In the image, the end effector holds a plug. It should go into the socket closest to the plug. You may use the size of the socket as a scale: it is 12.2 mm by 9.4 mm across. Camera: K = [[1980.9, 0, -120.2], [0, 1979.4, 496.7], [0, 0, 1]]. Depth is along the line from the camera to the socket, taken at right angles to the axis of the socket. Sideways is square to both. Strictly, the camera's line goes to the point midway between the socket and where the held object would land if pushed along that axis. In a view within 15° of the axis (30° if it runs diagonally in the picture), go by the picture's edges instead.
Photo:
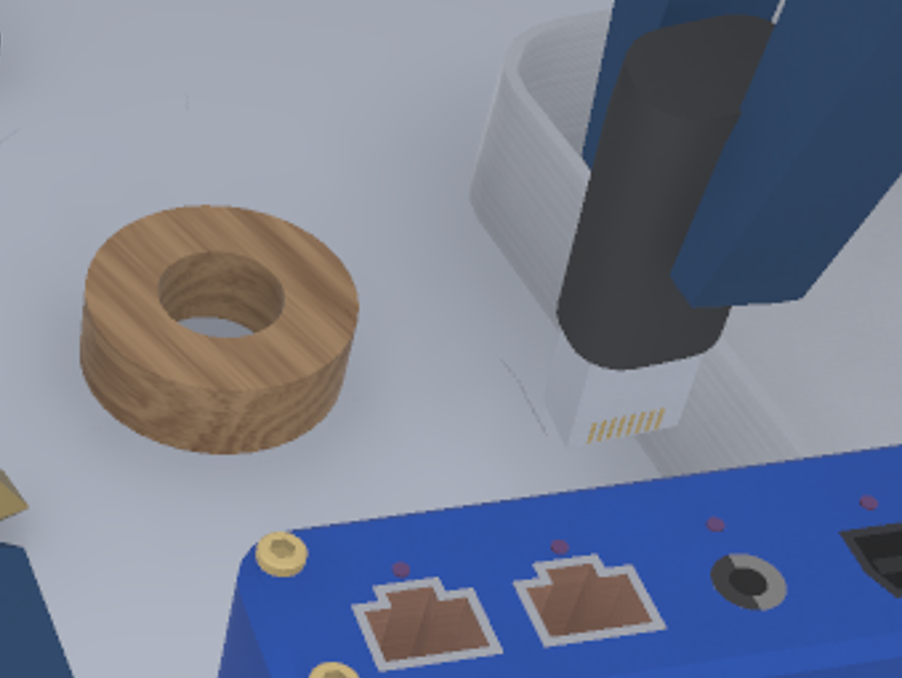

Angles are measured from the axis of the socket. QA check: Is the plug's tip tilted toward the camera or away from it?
The tip is tilted 9° away from the camera.
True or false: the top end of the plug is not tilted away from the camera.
True
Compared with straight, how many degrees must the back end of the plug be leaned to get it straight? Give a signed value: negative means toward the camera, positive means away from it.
+9°
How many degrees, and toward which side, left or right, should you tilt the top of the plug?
2 degrees, right
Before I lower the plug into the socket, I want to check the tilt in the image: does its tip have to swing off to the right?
No
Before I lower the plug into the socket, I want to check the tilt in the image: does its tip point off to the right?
Yes
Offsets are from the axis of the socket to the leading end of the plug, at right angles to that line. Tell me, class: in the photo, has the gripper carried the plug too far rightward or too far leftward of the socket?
It has carried it too far leftward.
